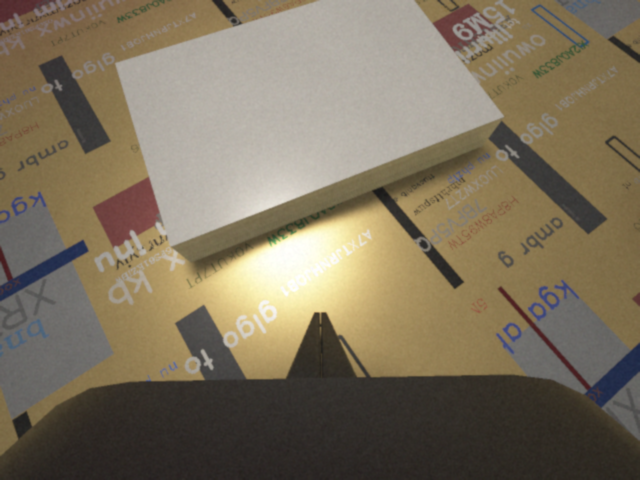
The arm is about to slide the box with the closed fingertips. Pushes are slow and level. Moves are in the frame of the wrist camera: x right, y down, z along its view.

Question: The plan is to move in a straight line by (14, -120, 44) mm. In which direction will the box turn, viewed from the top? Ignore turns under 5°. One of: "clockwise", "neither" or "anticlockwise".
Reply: anticlockwise

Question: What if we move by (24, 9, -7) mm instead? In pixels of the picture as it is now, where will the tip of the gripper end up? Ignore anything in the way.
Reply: (375, 342)
